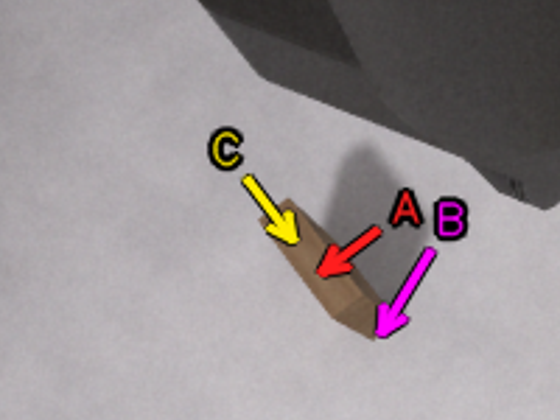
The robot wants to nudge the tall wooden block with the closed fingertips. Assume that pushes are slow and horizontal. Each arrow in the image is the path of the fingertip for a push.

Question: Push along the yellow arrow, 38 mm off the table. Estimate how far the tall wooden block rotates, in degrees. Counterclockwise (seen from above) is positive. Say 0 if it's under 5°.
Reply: 0
